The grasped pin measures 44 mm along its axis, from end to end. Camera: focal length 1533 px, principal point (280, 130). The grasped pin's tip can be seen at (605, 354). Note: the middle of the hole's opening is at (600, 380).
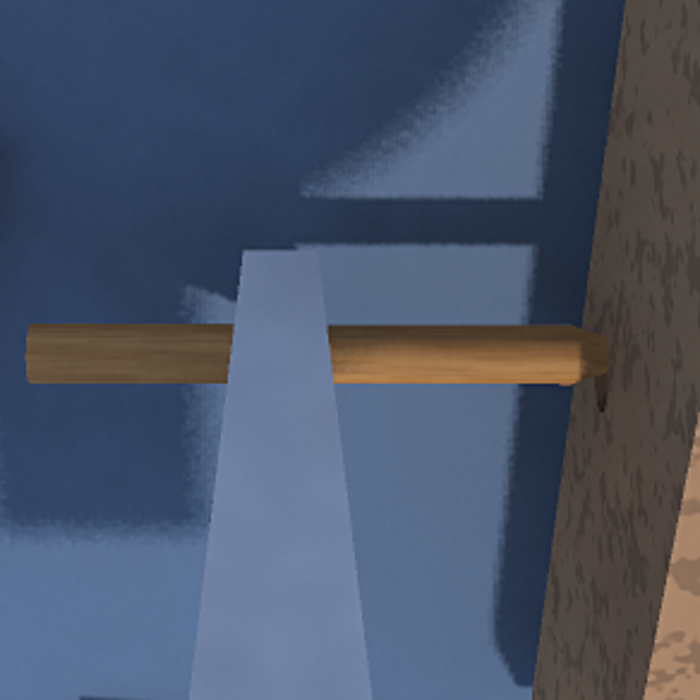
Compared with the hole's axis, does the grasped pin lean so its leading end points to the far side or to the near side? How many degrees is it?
0°
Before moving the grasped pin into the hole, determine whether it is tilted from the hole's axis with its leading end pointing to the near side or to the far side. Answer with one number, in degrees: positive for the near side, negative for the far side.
0
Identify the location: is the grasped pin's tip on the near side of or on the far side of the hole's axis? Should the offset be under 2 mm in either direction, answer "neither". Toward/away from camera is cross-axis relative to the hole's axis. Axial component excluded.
near side
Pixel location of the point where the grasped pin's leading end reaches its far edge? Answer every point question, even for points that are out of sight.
(602, 354)
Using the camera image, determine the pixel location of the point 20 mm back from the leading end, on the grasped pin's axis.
(342, 353)
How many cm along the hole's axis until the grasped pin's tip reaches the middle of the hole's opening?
0.0 cm
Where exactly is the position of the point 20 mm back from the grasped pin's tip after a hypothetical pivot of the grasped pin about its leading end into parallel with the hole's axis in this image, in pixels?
(342, 354)
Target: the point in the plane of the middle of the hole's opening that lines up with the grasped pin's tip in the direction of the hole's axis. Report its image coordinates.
(607, 354)
